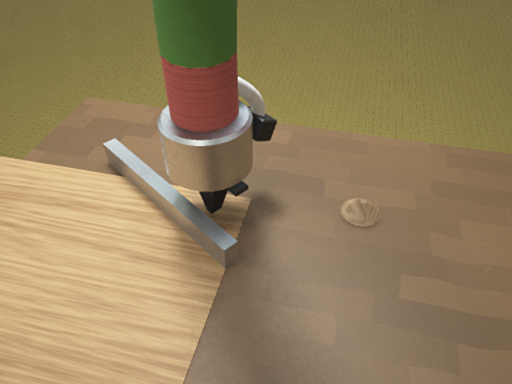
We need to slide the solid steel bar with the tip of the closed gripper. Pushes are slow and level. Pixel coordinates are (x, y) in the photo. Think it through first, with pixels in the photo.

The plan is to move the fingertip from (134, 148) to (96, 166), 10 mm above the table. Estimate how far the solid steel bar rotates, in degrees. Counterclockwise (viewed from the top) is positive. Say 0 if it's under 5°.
Center of mass: (163, 195)
Looking along the push, its line passes 103 mm right of the center of mass.
Pushing on the right turns it counterclockwise.
Answer: 17
